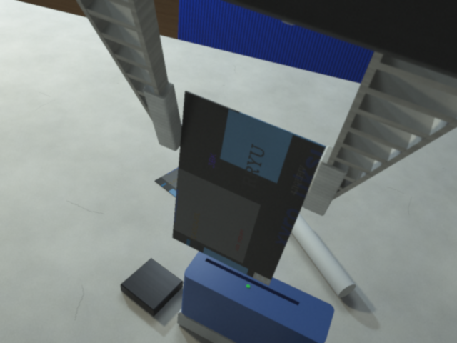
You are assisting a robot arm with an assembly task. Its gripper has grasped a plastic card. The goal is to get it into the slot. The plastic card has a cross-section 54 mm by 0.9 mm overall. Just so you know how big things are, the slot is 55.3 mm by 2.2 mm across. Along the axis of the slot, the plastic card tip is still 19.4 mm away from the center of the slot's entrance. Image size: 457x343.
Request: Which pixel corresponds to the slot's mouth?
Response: [250, 281]
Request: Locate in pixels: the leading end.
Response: [219, 260]
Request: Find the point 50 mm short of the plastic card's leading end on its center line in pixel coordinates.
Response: [235, 190]
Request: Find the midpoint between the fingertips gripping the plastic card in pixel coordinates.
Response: [240, 171]
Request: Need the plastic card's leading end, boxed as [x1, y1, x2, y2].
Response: [174, 238, 266, 284]
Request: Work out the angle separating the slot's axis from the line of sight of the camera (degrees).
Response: 36°
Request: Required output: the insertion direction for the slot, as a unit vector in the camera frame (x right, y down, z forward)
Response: [-0.13, 0.75, 0.65]
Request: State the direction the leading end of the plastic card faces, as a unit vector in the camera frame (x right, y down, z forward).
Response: [-0.16, 0.72, 0.68]
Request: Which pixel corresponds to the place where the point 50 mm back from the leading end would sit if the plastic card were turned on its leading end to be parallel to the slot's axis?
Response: [232, 186]
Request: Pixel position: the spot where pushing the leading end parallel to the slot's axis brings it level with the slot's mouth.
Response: [215, 283]
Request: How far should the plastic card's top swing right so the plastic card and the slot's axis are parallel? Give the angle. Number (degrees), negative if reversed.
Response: -2
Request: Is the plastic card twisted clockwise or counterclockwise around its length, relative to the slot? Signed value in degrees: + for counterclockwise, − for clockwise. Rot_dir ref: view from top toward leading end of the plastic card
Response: 1
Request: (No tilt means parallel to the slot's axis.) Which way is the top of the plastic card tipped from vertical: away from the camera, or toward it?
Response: toward
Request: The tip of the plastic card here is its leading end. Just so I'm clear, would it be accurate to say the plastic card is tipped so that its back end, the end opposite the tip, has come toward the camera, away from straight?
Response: Yes
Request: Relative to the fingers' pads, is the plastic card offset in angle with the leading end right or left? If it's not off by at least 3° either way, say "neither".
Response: neither
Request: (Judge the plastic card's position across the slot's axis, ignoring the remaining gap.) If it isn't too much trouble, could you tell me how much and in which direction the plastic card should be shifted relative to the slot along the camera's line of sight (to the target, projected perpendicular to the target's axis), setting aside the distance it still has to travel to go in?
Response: 6.6 mm away from the camera
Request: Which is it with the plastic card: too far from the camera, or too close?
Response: Too close to the camera, 6.6 mm.
